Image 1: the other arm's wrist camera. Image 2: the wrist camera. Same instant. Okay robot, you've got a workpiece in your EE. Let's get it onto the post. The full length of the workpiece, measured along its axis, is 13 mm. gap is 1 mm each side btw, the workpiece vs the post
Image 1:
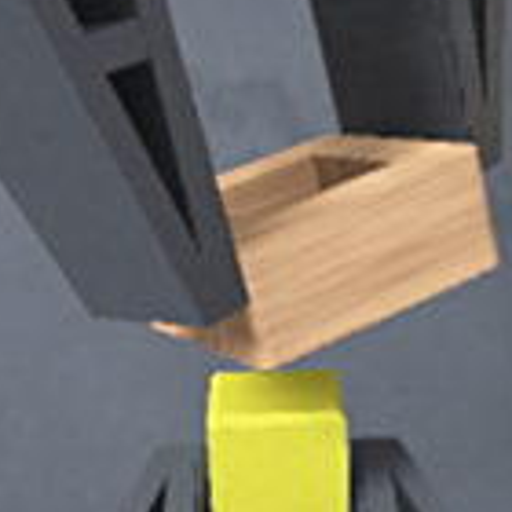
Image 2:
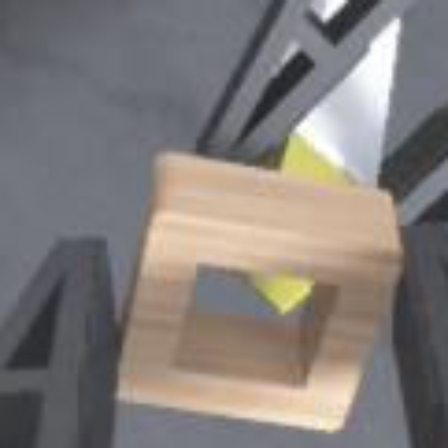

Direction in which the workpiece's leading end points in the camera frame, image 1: [0.25, 0.88, 0.40]
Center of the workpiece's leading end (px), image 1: (314, 295)

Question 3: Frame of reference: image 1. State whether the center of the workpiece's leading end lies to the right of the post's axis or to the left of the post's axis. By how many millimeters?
Right, 4.7 mm

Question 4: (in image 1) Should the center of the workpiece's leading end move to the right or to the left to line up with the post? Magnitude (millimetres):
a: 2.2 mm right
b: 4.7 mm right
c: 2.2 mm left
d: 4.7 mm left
d
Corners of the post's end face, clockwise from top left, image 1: (219, 373), (330, 368), (337, 411), (216, 416)
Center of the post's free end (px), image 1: (275, 391)

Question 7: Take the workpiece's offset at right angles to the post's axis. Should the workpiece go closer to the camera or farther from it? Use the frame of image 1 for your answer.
Farther
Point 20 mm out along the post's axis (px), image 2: (259, 329)
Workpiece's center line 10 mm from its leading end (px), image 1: (291, 207)

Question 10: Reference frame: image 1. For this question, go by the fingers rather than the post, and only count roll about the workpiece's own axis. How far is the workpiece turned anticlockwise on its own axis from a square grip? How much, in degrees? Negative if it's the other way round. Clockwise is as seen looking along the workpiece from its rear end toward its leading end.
-15.0
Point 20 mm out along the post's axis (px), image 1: (269, 218)
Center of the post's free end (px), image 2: (279, 251)
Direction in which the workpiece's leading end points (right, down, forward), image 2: [-0.03, -0.61, 0.79]
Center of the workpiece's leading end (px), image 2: (251, 264)
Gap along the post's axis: 11.8 mm
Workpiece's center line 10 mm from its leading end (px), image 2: (253, 315)

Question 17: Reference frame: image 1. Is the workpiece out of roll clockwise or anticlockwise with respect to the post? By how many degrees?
Anticlockwise, 29.3 deg
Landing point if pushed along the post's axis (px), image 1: (317, 395)
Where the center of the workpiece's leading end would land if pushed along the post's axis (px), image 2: (263, 222)
